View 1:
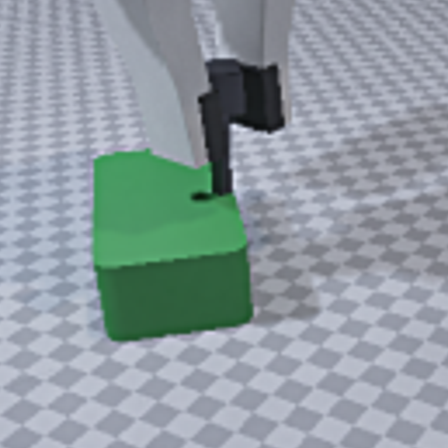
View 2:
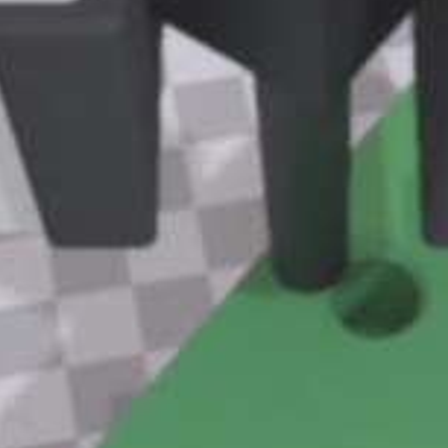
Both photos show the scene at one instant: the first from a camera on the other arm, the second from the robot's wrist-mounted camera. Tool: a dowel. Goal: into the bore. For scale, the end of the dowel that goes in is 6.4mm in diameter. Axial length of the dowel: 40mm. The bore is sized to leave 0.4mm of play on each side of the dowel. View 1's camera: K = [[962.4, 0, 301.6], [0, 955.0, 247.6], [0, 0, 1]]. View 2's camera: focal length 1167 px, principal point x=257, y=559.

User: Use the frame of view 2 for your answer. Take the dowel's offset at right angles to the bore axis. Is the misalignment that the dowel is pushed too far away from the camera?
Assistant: Yes
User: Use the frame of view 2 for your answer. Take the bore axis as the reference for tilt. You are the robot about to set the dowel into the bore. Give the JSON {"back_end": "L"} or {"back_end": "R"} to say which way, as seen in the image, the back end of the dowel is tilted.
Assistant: {"back_end": "L"}
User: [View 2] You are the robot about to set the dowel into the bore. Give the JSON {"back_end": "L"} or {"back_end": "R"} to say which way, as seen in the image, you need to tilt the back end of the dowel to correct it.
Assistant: {"back_end": "R"}
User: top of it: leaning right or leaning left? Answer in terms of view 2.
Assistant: left
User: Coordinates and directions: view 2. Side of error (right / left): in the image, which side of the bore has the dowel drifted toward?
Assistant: Left
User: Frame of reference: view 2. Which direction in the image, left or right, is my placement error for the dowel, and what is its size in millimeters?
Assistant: Left, 5.5 mm
